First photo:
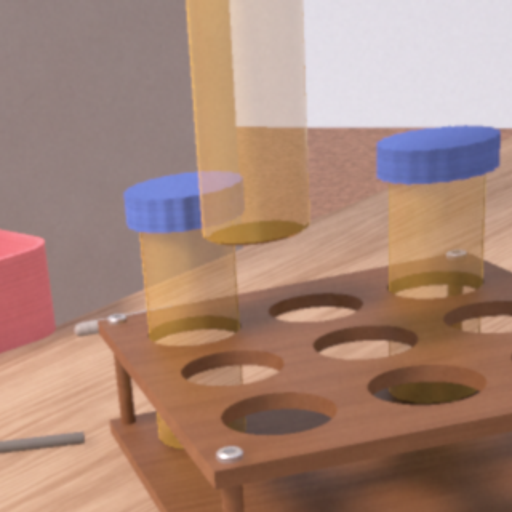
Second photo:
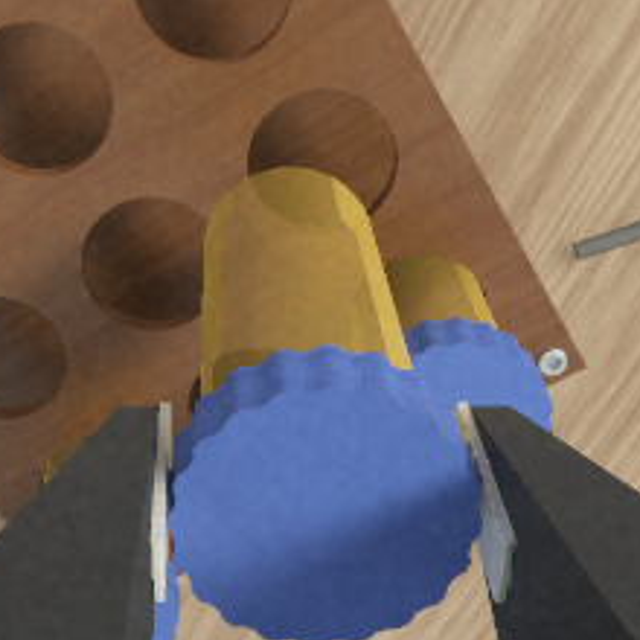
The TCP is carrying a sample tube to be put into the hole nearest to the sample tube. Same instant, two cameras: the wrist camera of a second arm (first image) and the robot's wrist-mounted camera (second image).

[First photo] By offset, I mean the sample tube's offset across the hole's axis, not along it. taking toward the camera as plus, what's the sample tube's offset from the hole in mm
+1 mm

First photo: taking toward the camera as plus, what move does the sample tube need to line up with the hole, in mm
-1 mm

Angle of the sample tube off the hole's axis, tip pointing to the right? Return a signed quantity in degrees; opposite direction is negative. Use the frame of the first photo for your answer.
0

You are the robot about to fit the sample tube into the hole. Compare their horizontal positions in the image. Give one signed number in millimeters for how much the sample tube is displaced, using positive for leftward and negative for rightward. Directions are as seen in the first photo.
-8 mm

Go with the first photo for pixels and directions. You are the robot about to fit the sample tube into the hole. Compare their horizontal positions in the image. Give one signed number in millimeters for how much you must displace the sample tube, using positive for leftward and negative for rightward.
+8 mm
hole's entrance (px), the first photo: (232, 367)
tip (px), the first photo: (255, 232)
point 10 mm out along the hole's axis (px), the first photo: (229, 332)
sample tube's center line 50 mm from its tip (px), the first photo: (245, 24)
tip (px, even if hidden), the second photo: (287, 246)
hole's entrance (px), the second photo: (322, 164)
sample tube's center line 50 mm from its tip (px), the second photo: (307, 397)
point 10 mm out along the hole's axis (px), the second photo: (326, 182)
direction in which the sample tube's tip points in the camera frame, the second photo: [0.00, -0.52, 0.86]
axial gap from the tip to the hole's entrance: 3.6 cm
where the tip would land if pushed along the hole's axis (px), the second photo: (278, 171)
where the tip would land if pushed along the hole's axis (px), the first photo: (262, 365)
